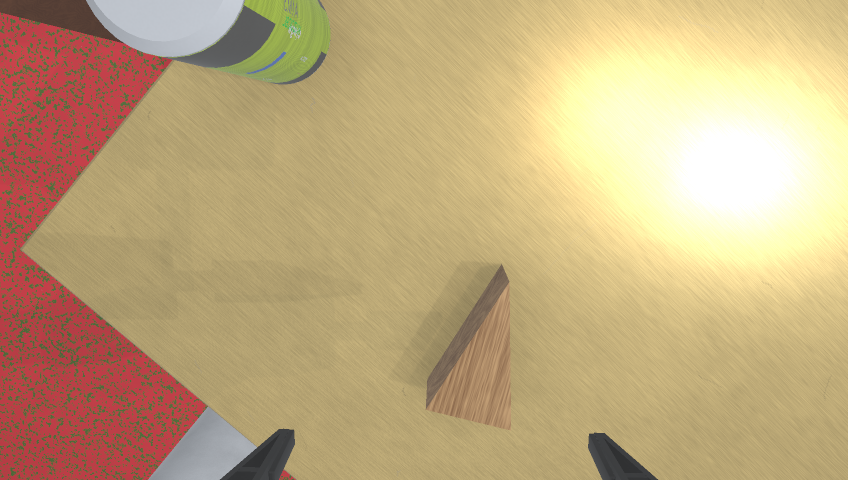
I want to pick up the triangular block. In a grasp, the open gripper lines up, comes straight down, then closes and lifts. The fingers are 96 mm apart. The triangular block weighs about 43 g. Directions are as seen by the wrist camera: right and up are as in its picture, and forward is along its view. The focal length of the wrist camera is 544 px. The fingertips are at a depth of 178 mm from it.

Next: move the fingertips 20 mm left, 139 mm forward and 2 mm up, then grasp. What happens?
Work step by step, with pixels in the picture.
Open fingertips: (316, 346) and (481, 348)
Their height above the table: 10 mm
Way in: a finger hits the triangular block at (487, 363).
Answer: A finger hits the triangular block on the way in.
